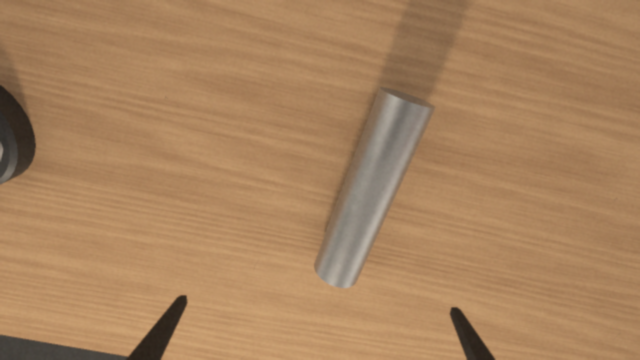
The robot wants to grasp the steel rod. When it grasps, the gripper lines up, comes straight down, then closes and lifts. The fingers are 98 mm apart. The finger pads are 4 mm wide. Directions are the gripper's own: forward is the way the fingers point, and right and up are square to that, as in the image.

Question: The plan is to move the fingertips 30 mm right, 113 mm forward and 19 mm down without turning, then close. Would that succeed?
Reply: No

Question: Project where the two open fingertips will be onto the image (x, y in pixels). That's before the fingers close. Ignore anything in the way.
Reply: (295, 202) and (436, 208)

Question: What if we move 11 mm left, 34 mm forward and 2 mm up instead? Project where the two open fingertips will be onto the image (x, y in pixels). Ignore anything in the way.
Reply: (189, 240) and (403, 249)

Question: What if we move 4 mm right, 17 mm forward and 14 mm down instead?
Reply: (214, 295) and (440, 304)

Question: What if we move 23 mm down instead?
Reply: (194, 341) and (439, 352)

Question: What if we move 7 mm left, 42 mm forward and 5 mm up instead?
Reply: (204, 225) and (409, 233)
